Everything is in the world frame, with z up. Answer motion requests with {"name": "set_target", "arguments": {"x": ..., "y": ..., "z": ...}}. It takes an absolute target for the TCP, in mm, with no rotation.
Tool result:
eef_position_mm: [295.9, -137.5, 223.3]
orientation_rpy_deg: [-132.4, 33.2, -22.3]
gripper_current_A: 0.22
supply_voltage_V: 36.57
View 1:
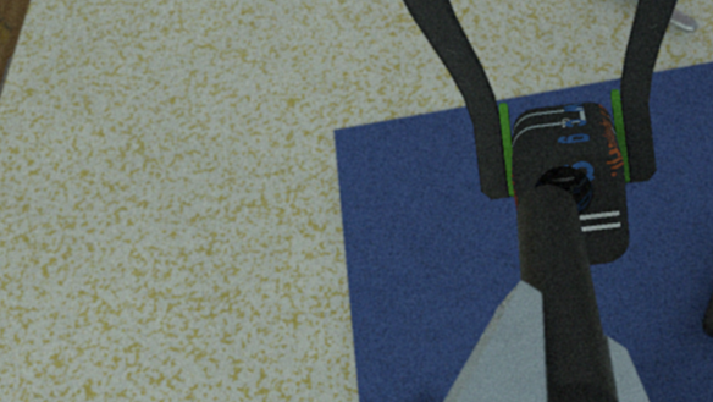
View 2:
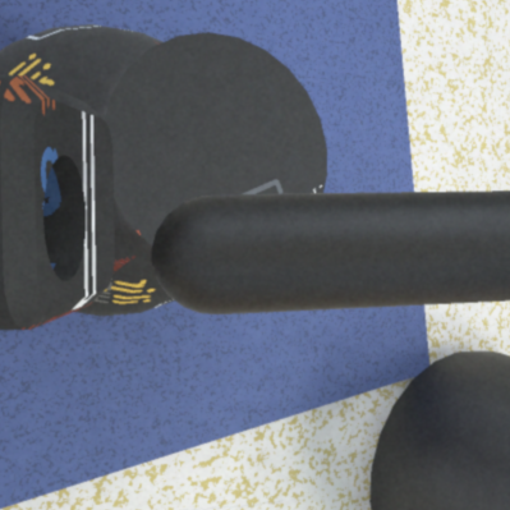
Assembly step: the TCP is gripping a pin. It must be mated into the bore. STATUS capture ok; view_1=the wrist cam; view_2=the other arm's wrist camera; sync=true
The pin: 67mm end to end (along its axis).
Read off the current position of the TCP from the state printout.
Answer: [295.9, -137.5, 223.3]
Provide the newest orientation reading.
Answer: [-132.4, 33.2, -22.3]
